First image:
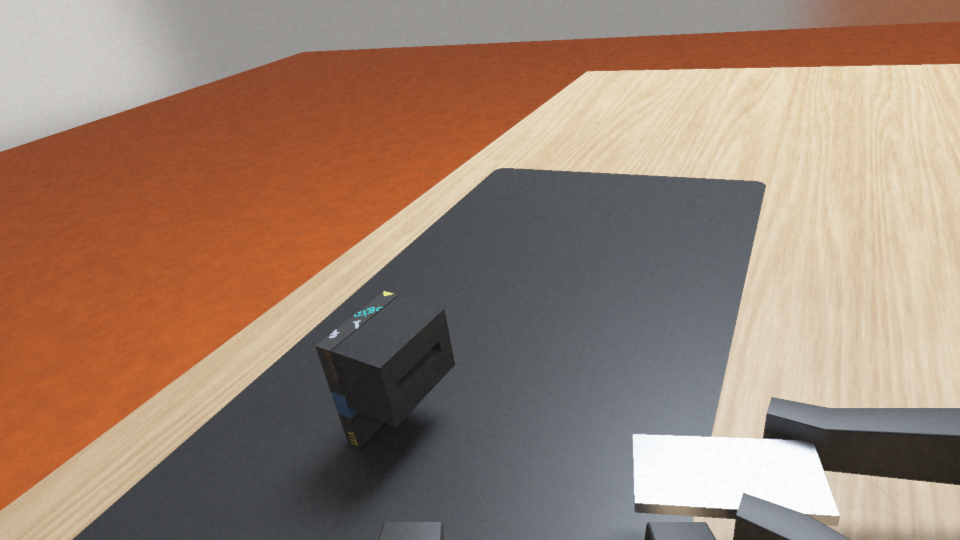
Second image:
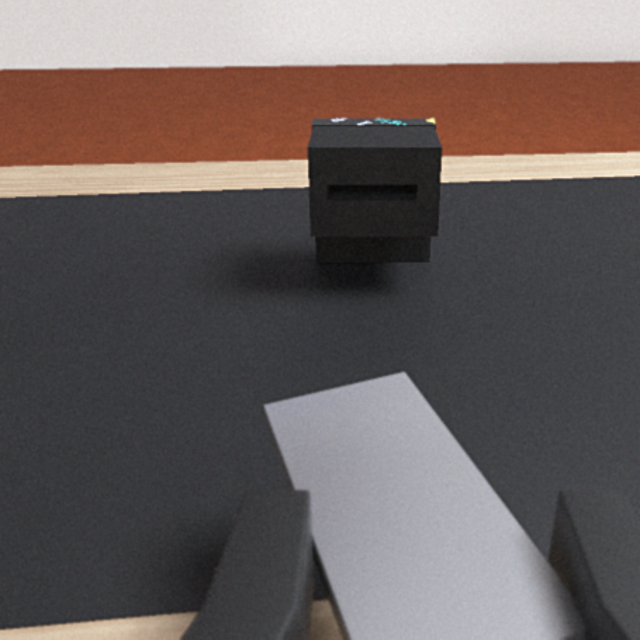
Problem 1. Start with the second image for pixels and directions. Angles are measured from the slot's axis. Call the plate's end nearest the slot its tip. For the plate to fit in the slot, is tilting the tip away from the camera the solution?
No
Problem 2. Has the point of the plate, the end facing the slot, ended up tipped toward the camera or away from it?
Away from it
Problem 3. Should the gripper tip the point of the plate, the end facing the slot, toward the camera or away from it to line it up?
Toward the camera
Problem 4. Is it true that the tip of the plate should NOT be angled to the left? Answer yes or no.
yes
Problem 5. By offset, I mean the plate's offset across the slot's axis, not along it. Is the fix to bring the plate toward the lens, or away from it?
Toward the lens, 7 mm.
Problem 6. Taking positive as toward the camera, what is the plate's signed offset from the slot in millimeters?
-7 mm
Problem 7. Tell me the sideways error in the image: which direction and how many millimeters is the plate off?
Left, 8 mm
